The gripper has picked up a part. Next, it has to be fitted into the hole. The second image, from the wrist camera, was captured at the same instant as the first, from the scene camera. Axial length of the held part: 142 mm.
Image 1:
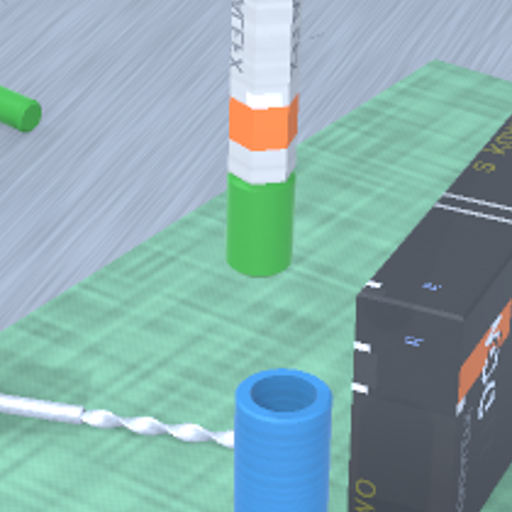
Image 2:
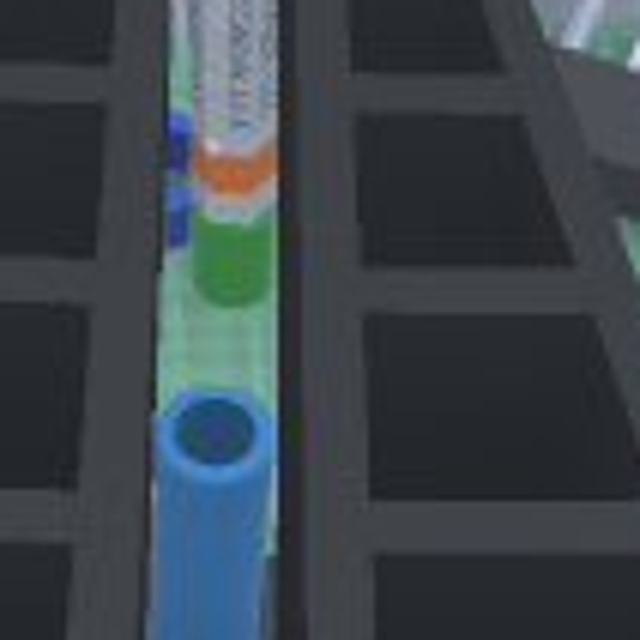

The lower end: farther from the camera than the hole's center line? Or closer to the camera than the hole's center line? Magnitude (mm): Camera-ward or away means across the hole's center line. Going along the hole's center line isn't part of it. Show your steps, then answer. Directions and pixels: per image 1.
Image 1: lower end at [258, 264], hole at [283, 393]
Image 2: lower end at [233, 282], hole at [215, 431]
Let g be the gap along the axis, d the offset away from image 1's camera, and s the offset to the right in image 1
s ≈ -3.6 mm
In image 1 it looks 16.7 mm out along the axis: 0.84 g + 0.55 d = 16.7
In image 2 it looks 15.9 mm out along the axis: 0.56 g - 0.63 d - 0.54 s = 15.9
Solving: g = 21.7 mm, d = -2.8 mm
=> closer, 2.8 mm
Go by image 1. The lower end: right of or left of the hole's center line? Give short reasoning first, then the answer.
Lower end at [258, 264], hole at [283, 393]
Gap along the axis ≈ 21.8 mm
Pushed straight in, it lands at [256, 404]
Its miss has a component of 26.7 px left
Scale that way ≈ 7.35 px/mm
Offset = 26.7 / 7.35 = 3.6 mm
=> left
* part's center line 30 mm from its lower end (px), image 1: [265, 54]
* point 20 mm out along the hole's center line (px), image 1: [286, 266]
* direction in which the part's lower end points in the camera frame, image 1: [-0.02, 0.81, 0.58]
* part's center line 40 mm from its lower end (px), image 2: [234, 16]
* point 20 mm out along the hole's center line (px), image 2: [221, 325]
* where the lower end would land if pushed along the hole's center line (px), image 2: [225, 399]
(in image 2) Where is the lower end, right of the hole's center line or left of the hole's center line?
right
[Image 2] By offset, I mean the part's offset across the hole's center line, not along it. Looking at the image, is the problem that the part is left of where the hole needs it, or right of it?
It's right of it.
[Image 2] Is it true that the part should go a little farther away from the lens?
No
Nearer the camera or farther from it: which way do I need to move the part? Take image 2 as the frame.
Nearer the camera.
